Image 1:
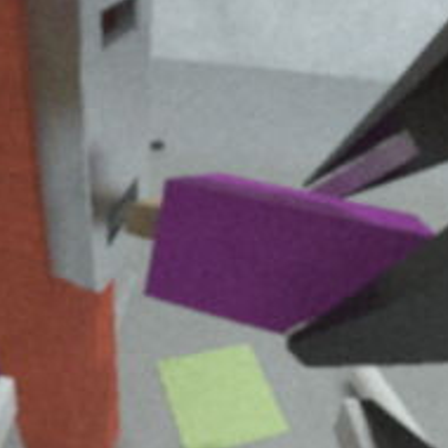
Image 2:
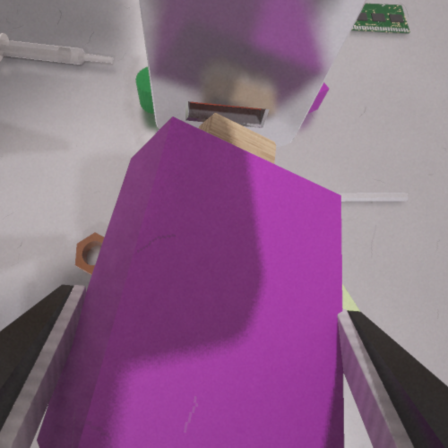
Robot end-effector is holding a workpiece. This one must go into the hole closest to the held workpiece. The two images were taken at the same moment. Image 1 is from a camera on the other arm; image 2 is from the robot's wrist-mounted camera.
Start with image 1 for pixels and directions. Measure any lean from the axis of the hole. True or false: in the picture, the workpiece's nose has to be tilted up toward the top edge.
False

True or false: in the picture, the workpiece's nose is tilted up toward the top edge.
True

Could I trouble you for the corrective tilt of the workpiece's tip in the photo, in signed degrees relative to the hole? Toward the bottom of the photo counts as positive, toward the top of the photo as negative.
+2°

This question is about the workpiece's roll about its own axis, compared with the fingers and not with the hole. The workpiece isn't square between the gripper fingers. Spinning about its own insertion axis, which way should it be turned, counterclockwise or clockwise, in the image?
counterclockwise

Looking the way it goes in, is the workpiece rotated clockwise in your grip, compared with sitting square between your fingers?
Yes

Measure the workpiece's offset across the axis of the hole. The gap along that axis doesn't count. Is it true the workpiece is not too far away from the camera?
No

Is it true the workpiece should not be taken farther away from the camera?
Yes

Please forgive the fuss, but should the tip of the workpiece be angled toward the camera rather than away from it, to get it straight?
Yes

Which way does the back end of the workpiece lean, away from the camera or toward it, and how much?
Toward the camera, 5 degrees.

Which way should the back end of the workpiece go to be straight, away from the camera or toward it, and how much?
Away from the camera, 5 degrees.

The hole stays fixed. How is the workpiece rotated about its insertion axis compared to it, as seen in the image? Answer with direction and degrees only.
clockwise 27 degrees

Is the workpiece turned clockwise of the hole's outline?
Yes.
